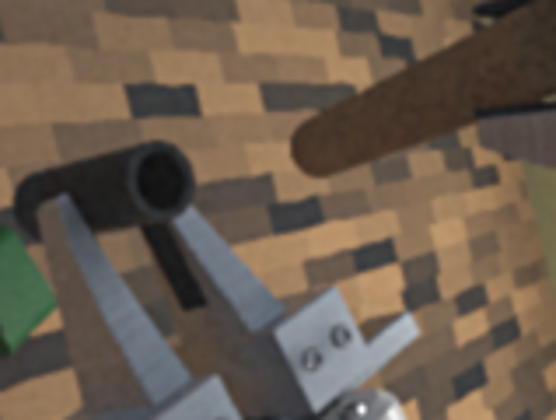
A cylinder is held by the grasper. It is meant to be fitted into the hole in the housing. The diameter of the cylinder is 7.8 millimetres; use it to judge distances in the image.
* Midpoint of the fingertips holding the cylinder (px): (498, 66)
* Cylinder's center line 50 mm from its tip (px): (525, 57)
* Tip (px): (318, 148)
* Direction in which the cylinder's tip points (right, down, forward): [-0.38, 0.08, 0.92]
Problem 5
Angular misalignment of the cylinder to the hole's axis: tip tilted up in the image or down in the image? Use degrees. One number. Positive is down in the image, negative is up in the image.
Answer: 4
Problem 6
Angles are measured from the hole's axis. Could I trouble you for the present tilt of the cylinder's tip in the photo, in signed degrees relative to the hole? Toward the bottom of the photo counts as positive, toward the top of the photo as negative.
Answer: +4°
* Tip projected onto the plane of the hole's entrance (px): (122, 190)
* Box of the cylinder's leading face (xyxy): [289, 117, 346, 178]
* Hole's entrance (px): (162, 180)
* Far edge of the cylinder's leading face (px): (345, 141)
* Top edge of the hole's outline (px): (155, 152)
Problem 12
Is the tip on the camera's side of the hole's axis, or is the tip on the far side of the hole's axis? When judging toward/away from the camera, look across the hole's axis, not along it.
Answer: Camera's side
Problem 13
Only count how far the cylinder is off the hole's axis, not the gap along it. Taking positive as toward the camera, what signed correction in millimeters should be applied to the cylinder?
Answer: -7.8 mm
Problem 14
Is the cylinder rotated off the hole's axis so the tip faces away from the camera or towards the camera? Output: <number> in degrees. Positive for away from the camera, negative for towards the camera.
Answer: 22
